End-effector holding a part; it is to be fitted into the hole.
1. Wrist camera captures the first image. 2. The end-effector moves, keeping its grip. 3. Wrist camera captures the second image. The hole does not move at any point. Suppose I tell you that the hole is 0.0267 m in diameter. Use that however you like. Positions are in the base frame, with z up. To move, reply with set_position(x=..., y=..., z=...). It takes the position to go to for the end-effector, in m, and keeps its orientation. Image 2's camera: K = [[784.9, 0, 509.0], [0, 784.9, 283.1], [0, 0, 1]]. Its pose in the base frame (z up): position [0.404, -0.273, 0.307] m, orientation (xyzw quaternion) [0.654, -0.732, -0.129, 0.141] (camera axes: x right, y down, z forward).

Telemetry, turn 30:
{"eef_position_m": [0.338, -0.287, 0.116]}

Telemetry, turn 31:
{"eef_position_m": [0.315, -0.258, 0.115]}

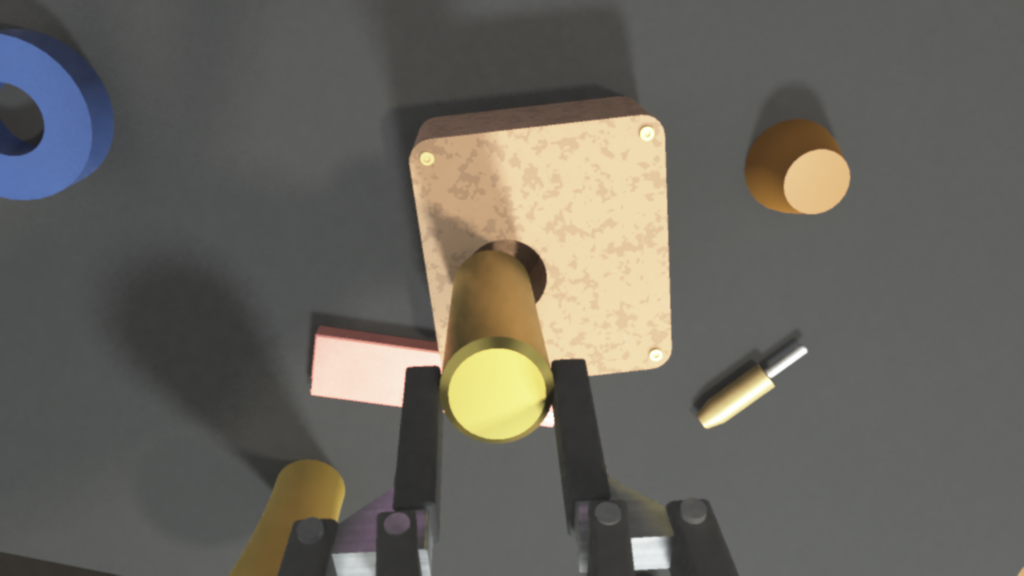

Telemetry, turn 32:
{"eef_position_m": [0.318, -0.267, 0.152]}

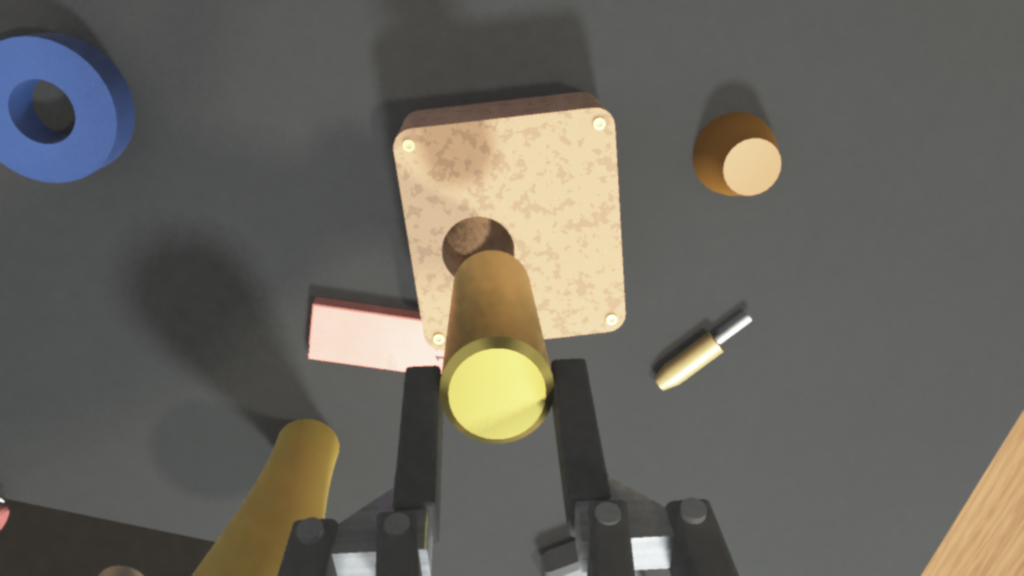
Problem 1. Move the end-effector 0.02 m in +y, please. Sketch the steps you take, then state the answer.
Now at [0.318, -0.267, 0.152]
Move by [0.000, 0.020, 0.000]
x: 0.318 + 0.000 = 0.318
y: -0.267 + 0.020 = -0.247
z: 0.152 + 0.000 = 0.152
Final answer: set_position(x=0.318, y=-0.247, z=0.152)
